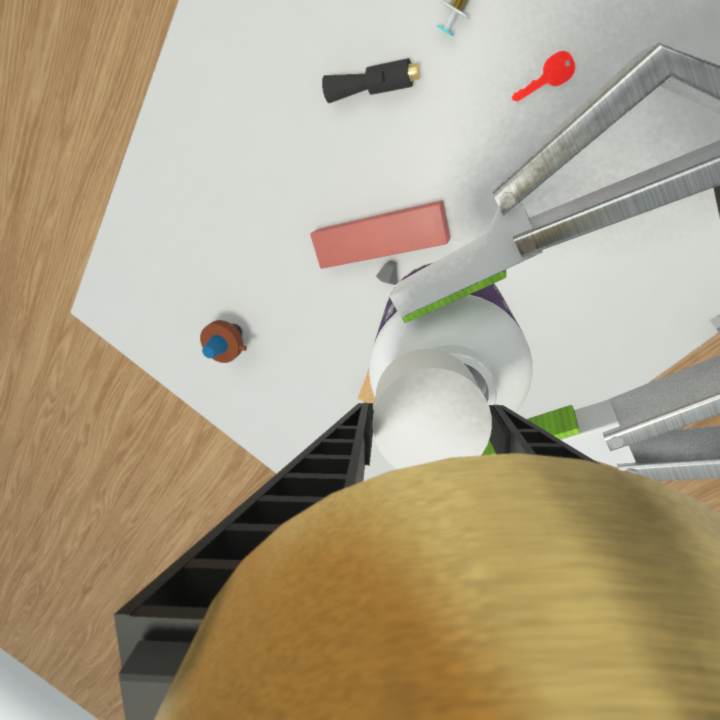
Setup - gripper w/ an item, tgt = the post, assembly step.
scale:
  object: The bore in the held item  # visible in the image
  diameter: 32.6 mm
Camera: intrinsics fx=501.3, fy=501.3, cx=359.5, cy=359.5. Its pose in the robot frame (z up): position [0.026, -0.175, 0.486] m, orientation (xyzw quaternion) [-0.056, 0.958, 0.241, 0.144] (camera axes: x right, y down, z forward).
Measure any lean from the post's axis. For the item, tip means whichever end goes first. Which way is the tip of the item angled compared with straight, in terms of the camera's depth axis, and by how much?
Away from the camera, 6.6°
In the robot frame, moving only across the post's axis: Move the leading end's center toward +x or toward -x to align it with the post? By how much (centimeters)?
-x, 0.9 cm
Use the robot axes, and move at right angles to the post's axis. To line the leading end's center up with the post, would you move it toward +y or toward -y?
-y
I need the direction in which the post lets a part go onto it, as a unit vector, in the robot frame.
[0.17, 0.12, -0.98]
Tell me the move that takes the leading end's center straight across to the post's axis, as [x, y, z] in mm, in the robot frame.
[-8.7, -0.7, -1.6]
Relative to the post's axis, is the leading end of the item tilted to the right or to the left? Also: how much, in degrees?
left, 4.3 degrees
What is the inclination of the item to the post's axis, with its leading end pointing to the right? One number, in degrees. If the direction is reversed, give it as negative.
-4.3
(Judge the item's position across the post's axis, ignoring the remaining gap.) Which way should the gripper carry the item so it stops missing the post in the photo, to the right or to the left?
It should carry it to the right.
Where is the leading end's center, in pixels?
(426,397)
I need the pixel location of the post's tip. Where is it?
(451,395)
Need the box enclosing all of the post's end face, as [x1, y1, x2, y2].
[408, 355, 495, 433]
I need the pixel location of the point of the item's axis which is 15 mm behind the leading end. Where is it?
(429,412)
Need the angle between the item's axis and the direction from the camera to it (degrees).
18.7 degrees
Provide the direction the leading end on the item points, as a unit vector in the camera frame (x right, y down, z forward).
[0.06, -0.24, 0.97]
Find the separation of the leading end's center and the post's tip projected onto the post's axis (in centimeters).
0.3 cm
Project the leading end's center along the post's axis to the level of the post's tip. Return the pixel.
(426,394)
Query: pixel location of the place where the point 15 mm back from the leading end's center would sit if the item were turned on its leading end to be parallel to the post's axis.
(425,417)
